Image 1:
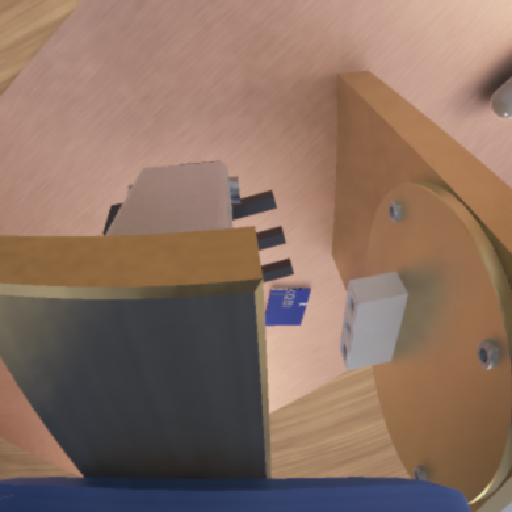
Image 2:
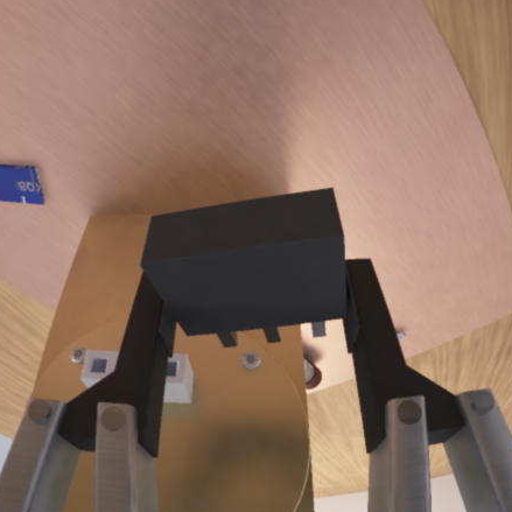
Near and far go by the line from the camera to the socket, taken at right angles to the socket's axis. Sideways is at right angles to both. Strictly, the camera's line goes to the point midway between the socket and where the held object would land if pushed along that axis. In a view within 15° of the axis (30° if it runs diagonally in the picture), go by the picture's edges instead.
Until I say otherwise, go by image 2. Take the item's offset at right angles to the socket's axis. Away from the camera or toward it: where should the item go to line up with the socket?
Away from it
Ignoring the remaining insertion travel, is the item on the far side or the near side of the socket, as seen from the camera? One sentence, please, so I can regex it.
It is on the near side.
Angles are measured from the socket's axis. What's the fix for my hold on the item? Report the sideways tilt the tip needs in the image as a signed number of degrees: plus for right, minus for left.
-11°
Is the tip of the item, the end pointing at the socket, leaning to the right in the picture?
Yes
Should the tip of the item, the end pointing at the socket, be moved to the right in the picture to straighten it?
No
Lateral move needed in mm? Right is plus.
-42.5 mm
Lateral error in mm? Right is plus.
42.5 mm
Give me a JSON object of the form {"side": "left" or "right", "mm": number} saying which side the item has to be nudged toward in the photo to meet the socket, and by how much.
{"side": "left", "mm": 42.5}
